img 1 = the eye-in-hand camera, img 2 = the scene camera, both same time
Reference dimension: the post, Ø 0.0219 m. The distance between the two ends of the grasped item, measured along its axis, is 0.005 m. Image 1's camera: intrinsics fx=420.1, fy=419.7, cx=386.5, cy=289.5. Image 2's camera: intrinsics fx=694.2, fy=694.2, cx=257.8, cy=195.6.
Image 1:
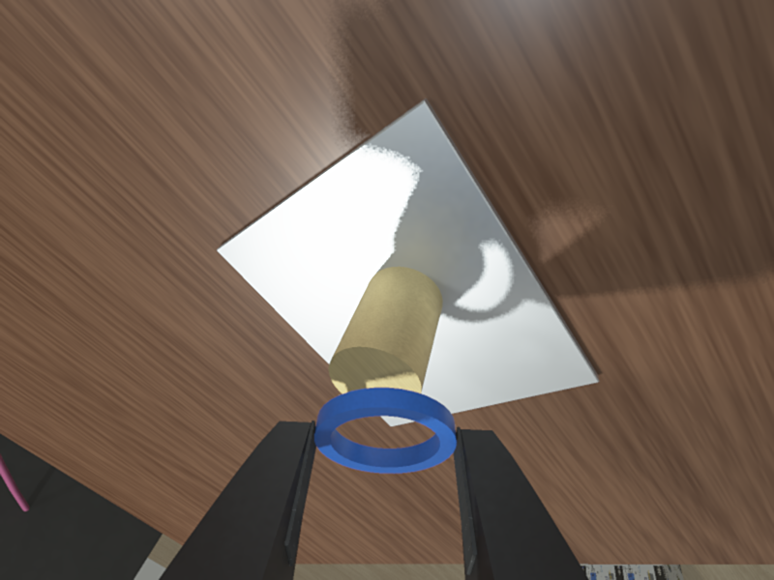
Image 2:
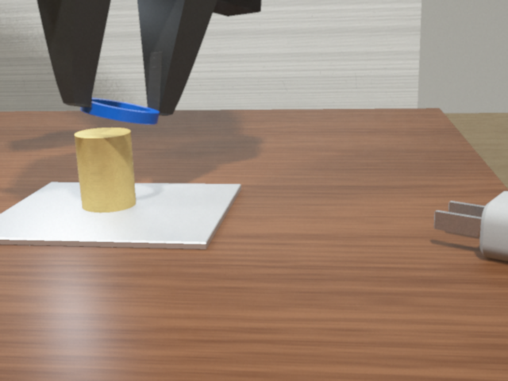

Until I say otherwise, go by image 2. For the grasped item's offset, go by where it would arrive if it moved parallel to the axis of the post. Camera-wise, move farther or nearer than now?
Farther
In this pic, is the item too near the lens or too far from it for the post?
Too near
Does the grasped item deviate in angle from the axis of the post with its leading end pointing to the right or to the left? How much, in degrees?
14 degrees left
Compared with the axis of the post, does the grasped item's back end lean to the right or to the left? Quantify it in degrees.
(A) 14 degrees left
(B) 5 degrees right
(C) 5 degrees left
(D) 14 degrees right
D
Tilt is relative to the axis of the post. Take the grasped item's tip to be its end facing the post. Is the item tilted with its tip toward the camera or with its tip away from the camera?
It's tilted 3° with its tip toward the camera.
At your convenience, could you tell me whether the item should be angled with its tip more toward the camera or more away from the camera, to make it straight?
Away
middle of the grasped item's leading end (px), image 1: [385, 424]
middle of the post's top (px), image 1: [374, 381]
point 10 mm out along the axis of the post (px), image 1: [360, 418]
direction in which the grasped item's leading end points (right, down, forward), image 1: [0.04, -0.70, 0.72]
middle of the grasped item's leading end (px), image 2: [119, 116]
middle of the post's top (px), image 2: [102, 132]
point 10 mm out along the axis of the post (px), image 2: [100, 107]
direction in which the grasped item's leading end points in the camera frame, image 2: [-0.19, 0.96, 0.18]
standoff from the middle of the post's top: 0.0064 m
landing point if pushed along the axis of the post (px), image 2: [120, 132]
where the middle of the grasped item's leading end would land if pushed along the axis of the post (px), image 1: [392, 401]
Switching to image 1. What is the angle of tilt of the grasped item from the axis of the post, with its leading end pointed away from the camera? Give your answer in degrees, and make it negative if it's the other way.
-2
